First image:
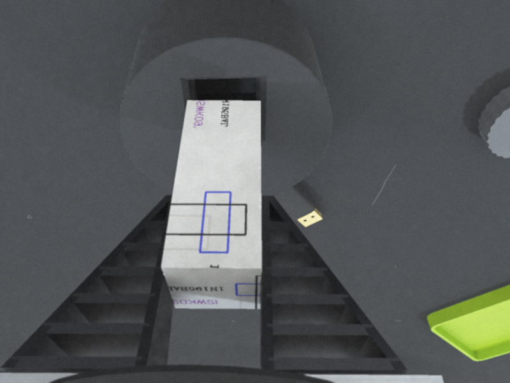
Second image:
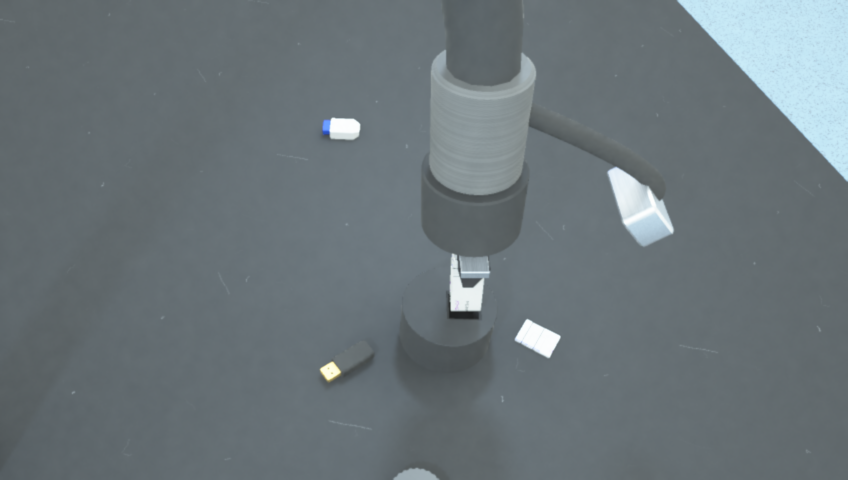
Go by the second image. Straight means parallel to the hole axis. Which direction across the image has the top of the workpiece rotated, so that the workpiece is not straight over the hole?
Left
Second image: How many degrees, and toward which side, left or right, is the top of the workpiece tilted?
5 degrees, left
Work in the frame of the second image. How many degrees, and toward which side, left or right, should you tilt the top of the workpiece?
5 degrees, right
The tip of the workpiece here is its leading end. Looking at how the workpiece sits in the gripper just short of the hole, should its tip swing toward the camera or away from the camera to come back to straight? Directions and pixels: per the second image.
Its tip should swing 2° away from the camera.
